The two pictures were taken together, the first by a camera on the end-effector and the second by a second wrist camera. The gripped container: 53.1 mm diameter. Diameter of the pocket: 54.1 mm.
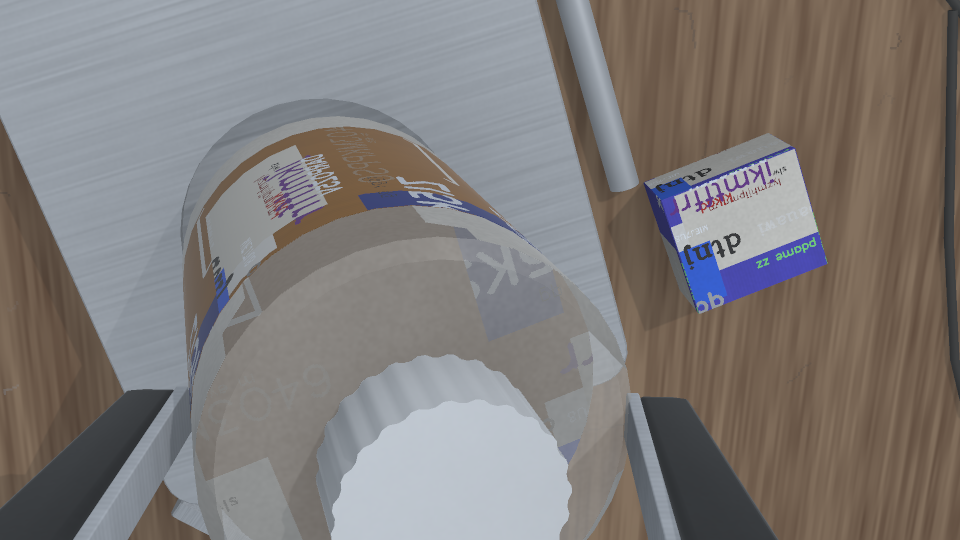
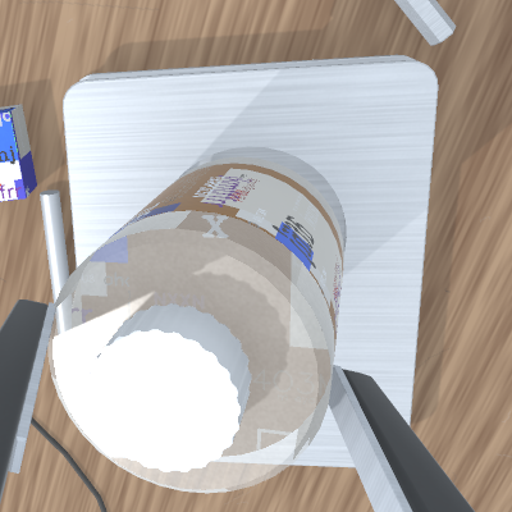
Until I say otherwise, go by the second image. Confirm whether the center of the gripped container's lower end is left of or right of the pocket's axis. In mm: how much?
2 mm left
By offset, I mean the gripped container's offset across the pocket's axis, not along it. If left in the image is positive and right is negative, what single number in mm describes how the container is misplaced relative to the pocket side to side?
+2 mm
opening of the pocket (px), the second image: [248, 239]
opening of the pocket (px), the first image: [324, 238]
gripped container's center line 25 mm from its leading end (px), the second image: [225, 281]
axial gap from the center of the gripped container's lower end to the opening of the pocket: 13 mm
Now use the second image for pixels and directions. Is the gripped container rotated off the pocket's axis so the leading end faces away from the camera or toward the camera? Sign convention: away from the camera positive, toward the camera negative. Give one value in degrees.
4
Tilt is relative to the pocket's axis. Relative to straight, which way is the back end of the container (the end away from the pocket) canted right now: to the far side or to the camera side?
Camera side
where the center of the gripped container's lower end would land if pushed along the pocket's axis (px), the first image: [335, 238]
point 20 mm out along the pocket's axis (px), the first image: [319, 272]
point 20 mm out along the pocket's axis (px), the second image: [250, 263]
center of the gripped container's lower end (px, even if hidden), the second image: [241, 251]
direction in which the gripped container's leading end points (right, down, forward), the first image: [-0.27, -0.32, 0.91]
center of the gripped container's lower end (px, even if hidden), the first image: [333, 258]
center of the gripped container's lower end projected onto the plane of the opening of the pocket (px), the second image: [240, 237]
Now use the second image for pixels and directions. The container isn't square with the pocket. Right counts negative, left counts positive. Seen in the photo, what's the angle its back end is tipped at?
10°
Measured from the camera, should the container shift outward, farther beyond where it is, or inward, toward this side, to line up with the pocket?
Outward
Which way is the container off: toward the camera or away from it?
Toward the camera, 1 mm.
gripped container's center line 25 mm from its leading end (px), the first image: [356, 306]
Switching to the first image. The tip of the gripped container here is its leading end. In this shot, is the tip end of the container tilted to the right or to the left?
It's tilted to the left.
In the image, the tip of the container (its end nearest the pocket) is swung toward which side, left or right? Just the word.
left
